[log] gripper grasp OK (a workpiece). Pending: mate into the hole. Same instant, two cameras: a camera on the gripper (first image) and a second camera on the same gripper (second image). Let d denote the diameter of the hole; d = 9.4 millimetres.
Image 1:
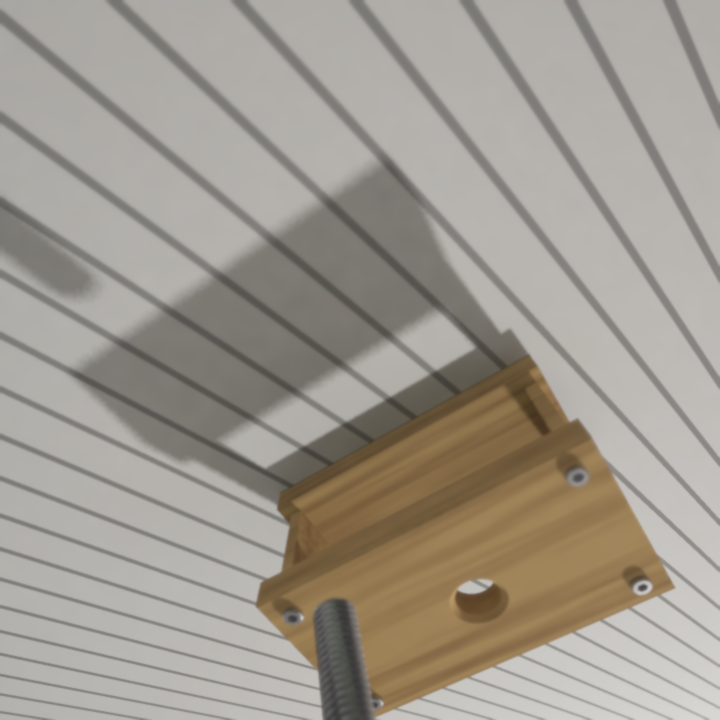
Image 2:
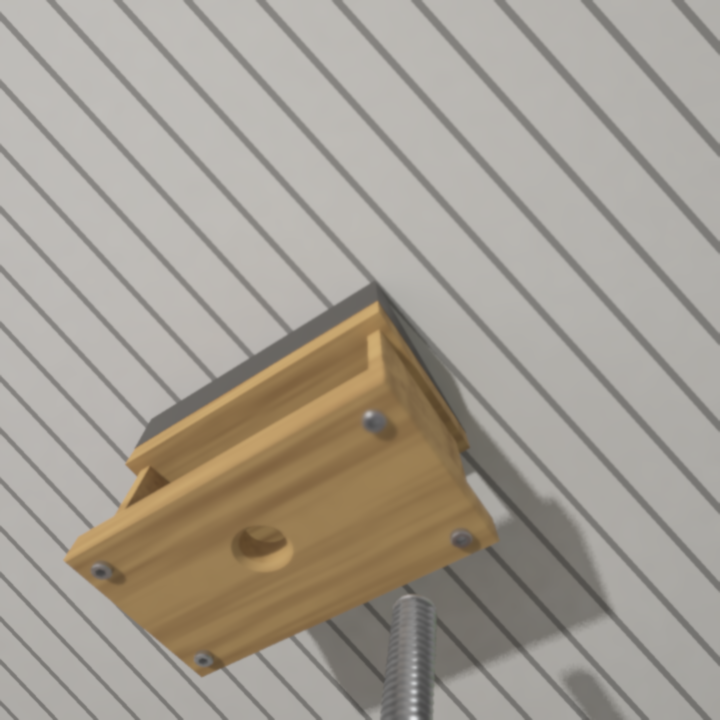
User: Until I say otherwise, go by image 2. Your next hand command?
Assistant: Tilt the workpiece's back end 9° right, pivoting on its tip. Shift the workpiece 29 mm left and 5 mm towards the camera. Then guide it straight in.
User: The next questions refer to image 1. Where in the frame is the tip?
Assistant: [334, 612]
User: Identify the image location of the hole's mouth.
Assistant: [479, 601]
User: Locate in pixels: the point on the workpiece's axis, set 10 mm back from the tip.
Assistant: [341, 662]
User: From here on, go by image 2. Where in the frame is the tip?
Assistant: [415, 609]
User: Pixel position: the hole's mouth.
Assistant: [262, 549]
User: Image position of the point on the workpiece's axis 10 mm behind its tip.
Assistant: [411, 659]
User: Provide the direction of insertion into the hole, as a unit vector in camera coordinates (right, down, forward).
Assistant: [0.00, -0.43, 0.90]
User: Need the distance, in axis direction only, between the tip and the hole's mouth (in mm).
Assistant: 8
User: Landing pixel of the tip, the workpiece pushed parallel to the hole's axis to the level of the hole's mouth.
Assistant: [411, 573]
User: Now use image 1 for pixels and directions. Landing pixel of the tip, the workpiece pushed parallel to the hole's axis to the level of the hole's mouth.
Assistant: [336, 578]
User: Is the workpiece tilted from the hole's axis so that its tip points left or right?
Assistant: left
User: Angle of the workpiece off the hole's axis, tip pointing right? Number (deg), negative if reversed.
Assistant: -9
